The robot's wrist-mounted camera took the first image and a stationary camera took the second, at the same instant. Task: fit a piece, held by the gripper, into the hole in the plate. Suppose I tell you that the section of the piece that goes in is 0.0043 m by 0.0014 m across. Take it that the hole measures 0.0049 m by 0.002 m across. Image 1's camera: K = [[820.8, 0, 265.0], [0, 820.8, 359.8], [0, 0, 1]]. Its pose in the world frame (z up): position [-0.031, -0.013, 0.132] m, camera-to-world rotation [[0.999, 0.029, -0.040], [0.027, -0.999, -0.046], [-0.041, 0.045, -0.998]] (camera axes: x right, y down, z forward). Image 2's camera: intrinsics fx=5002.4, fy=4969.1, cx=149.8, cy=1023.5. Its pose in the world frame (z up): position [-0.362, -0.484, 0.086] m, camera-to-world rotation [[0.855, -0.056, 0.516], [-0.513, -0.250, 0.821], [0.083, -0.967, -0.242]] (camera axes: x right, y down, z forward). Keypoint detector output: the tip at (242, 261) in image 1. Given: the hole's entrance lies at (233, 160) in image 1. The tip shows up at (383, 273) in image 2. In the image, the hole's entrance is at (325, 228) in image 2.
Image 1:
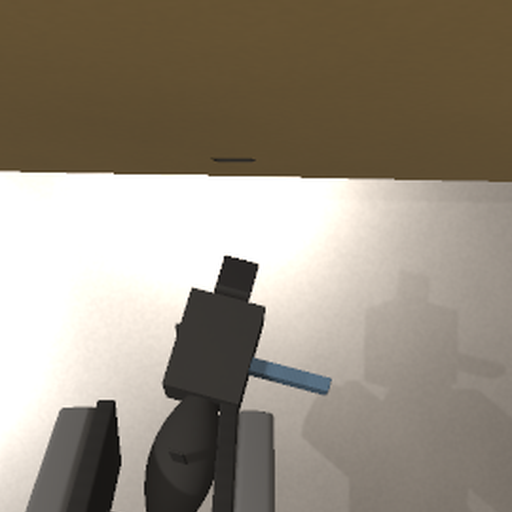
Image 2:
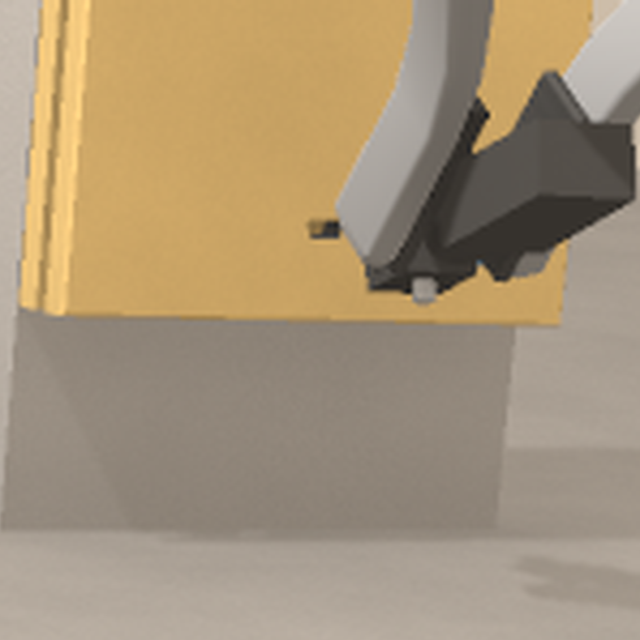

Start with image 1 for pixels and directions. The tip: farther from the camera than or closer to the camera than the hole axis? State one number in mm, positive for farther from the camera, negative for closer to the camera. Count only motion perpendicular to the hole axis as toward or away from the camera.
4
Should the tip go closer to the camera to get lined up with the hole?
yes
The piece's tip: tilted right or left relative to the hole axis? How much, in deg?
right, 14°
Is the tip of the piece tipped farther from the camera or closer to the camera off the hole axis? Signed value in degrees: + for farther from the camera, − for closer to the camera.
18
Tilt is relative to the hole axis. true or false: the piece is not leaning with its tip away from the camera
false
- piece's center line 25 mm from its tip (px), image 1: (183, 462)
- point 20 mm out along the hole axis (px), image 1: (229, 334)
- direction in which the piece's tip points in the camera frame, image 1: [0.26, -0.93, 0.26]
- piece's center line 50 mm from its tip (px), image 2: (553, 177)
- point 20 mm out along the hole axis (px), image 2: (421, 249)
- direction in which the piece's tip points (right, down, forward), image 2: [-0.31, 0.06, 0.95]
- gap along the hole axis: 11 mm
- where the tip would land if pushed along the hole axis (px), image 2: (330, 261)
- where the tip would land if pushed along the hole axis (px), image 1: (244, 166)
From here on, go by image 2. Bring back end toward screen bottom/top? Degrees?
Toward screen bottom, 16°
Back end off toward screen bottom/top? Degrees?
Toward screen top, 16°
